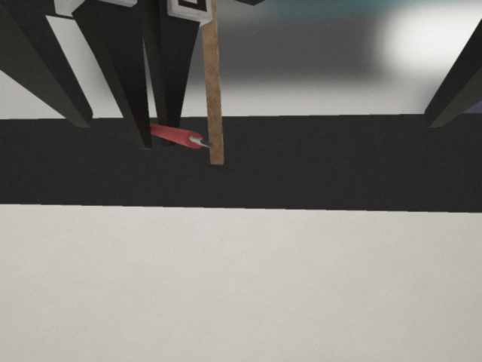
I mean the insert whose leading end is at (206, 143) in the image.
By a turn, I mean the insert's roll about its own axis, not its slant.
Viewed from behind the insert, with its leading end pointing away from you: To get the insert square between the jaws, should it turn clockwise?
Yes
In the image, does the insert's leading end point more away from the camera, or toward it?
Toward
